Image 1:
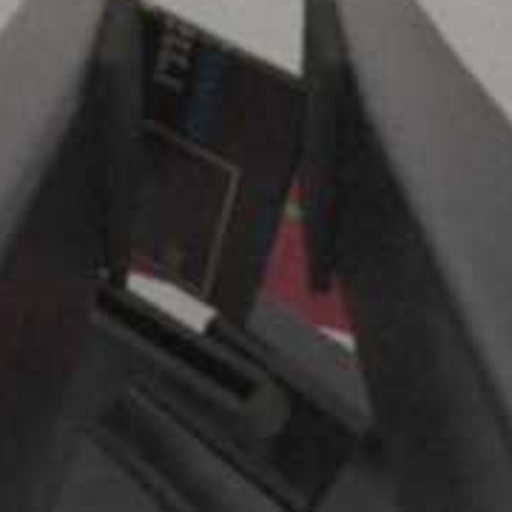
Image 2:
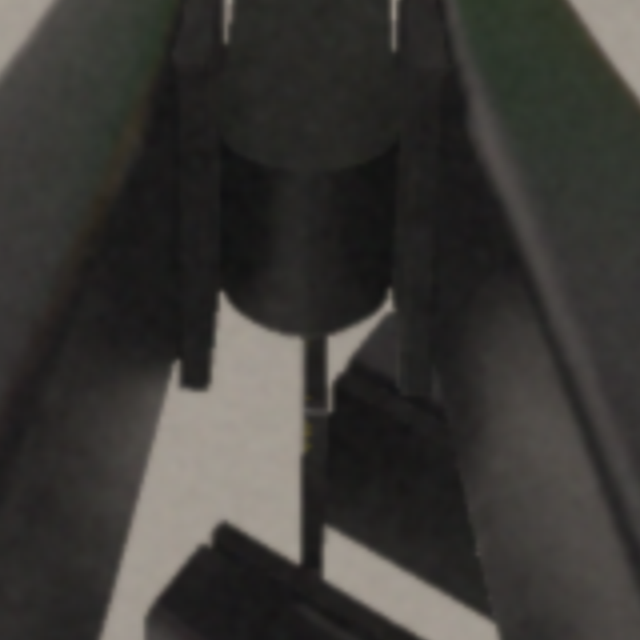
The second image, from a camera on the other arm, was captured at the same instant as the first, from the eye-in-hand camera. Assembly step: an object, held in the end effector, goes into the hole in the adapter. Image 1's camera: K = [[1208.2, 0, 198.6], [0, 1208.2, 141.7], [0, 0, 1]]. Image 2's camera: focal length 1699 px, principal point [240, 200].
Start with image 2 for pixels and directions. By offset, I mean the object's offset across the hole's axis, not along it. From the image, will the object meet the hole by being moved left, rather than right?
Yes

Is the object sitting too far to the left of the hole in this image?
No

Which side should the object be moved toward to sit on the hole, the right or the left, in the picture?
left

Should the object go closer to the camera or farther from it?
Closer
